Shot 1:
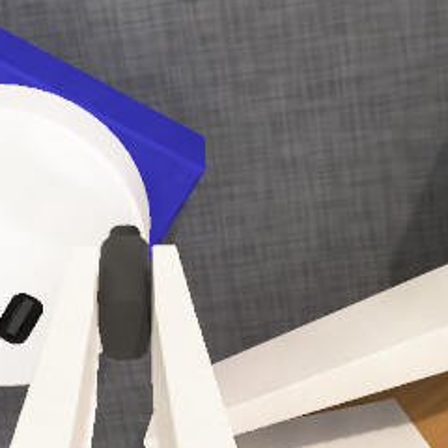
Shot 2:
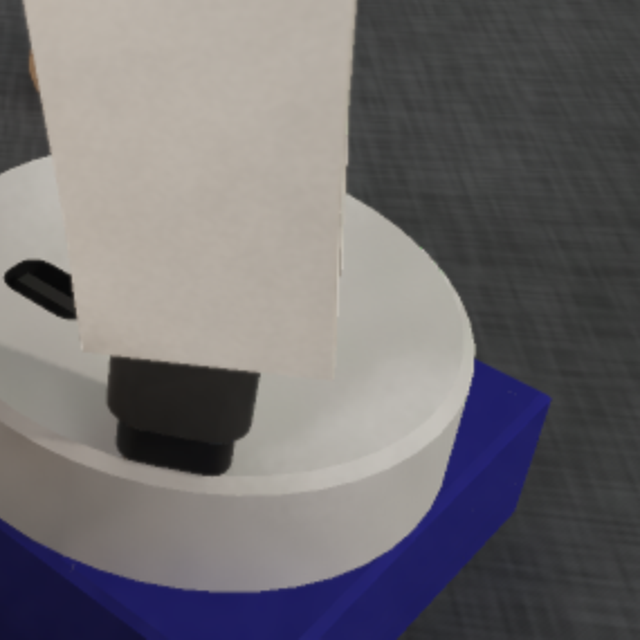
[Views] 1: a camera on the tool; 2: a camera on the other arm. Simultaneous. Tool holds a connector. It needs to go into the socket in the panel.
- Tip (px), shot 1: [125, 249]
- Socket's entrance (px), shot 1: [19, 318]
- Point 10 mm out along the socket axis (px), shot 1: [10, 345]
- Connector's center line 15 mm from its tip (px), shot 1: [125, 287]
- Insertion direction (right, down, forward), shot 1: [0.03, -0.27, 0.96]
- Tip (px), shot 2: [173, 447]
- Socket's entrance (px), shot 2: [53, 288]
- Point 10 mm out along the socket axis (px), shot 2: [58, 223]
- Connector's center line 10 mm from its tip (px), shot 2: [181, 380]
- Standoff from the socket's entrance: 0 mm
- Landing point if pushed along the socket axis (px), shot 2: [173, 449]
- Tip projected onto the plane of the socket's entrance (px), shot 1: [125, 248]
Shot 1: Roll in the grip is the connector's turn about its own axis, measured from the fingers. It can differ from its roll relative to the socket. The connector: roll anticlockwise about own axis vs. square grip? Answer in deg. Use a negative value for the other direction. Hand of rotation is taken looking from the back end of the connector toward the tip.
2
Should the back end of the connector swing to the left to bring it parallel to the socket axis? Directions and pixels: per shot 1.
Yes
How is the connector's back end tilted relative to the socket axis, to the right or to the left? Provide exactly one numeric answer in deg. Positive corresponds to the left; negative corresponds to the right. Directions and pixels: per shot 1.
-4
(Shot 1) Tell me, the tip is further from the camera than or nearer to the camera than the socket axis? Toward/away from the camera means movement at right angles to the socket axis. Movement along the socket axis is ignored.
Nearer
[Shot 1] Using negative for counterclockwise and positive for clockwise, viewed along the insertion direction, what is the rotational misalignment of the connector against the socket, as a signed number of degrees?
-30°
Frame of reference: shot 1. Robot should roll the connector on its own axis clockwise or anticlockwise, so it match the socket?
clockwise
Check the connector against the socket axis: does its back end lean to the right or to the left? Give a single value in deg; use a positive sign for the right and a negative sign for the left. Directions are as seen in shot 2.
-1
